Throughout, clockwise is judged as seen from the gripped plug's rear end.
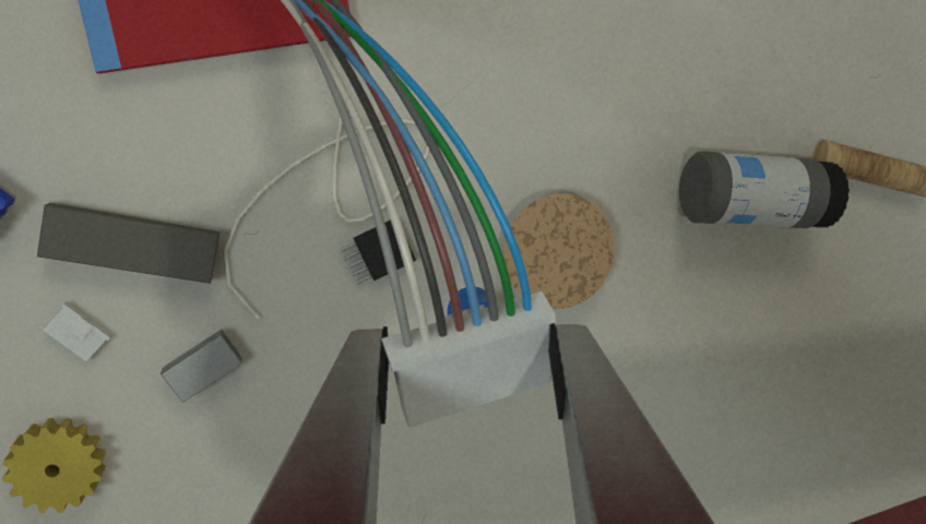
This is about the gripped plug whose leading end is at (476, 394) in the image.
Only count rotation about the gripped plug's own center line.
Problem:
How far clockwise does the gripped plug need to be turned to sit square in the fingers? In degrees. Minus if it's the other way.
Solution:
17
